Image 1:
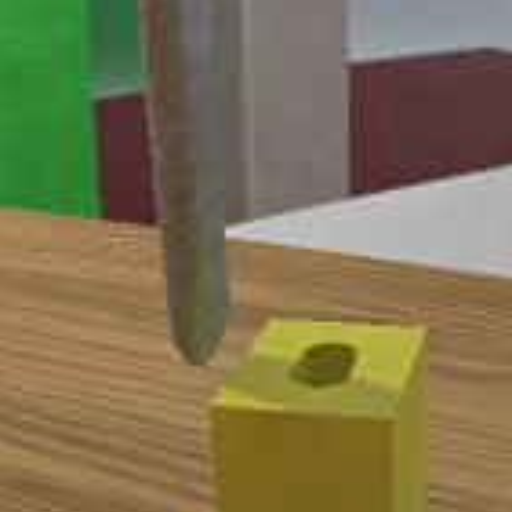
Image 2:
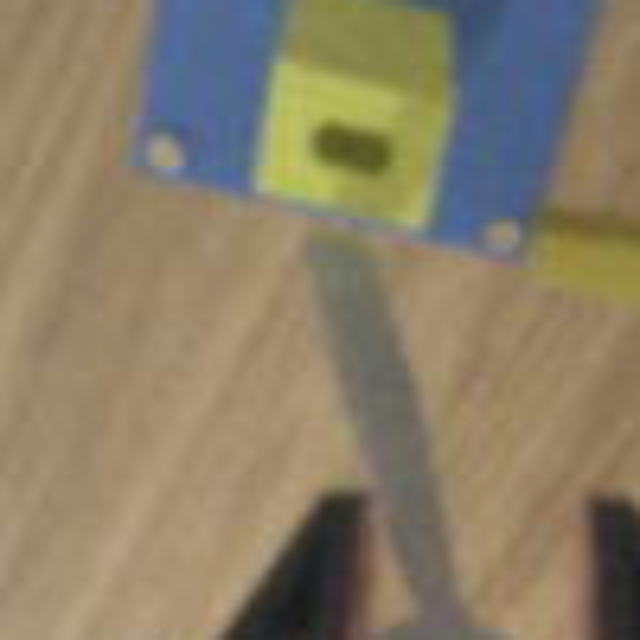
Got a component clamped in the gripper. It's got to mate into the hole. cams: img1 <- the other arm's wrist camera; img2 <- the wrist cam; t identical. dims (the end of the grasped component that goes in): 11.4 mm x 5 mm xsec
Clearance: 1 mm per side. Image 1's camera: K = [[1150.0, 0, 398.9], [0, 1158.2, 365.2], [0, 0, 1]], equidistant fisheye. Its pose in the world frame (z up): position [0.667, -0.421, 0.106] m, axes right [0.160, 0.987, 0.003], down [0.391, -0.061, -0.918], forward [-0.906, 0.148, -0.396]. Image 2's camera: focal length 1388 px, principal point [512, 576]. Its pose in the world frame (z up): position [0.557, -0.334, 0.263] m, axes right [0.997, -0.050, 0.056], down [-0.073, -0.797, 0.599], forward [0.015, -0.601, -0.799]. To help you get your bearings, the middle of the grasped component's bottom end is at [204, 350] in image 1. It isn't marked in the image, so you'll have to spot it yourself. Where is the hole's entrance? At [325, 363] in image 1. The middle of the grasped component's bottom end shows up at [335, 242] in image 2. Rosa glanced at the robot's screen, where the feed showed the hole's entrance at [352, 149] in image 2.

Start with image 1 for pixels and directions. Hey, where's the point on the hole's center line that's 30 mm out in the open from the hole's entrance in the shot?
[320, 113]
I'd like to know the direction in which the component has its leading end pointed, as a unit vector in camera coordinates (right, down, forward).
[0.00, 0.84, 0.54]
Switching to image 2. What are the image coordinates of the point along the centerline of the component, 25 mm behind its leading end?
[355, 313]
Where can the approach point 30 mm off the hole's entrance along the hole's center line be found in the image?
[344, 227]
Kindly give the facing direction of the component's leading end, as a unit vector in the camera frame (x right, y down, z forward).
[-0.22, -0.60, 0.77]
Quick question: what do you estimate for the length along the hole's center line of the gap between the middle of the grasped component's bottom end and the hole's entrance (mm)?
0.9
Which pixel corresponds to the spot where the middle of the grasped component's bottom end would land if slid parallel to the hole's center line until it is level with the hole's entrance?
[335, 240]
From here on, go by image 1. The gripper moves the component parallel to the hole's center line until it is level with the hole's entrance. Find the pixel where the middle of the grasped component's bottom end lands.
[204, 356]
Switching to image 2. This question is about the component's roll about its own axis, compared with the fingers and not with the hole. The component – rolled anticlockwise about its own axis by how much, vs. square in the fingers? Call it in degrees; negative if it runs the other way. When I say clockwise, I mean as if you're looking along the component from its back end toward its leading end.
-17
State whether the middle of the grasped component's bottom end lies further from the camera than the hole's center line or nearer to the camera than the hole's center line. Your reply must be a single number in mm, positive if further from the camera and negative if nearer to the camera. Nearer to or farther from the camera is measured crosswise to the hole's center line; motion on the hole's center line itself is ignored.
15.1
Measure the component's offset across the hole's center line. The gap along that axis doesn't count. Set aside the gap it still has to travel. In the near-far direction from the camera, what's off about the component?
It's too far from the camera.
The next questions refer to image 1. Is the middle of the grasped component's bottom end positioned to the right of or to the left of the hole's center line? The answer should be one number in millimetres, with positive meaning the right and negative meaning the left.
-14.6
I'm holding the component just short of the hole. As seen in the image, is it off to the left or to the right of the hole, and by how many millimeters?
To the left, 14.6 mm
